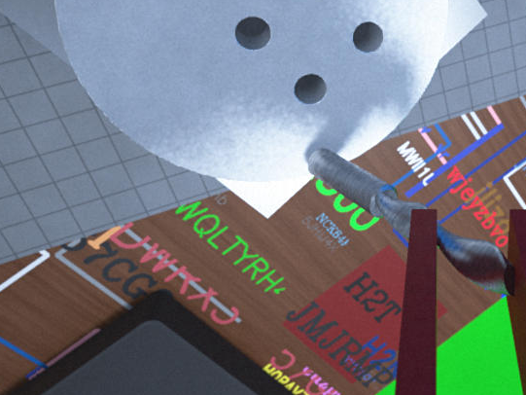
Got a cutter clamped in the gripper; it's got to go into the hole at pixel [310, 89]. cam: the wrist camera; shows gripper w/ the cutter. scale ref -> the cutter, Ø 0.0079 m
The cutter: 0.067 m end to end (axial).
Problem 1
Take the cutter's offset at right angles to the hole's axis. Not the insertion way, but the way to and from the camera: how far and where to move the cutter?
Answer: 19.4 mm closer to the camera

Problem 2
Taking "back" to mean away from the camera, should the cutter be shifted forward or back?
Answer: forward

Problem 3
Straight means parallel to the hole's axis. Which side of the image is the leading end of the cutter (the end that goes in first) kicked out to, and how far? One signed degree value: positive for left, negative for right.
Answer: 21°

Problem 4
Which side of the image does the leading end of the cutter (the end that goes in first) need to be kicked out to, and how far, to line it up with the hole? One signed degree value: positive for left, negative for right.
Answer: -21°

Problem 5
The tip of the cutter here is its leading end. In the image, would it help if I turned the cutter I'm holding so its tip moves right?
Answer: Yes
